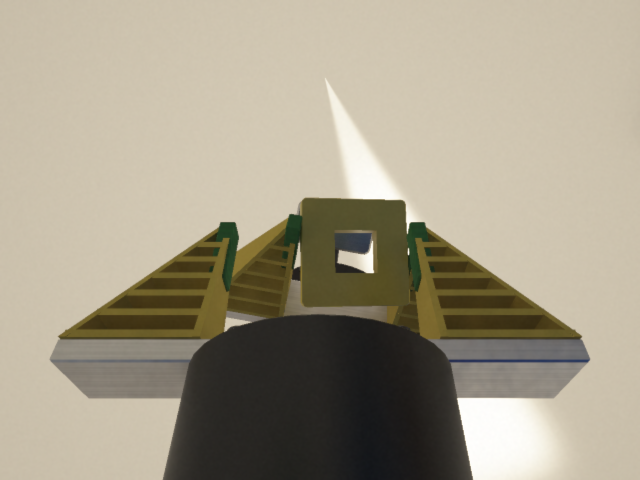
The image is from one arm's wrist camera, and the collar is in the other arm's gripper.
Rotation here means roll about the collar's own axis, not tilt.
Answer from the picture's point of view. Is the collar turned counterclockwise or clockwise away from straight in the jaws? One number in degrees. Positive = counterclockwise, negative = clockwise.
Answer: +11
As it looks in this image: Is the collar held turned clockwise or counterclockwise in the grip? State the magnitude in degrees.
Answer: counterclockwise, 11°
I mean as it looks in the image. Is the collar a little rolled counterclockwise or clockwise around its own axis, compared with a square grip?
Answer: counterclockwise
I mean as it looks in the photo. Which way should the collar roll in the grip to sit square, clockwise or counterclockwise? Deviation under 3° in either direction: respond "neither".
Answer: clockwise
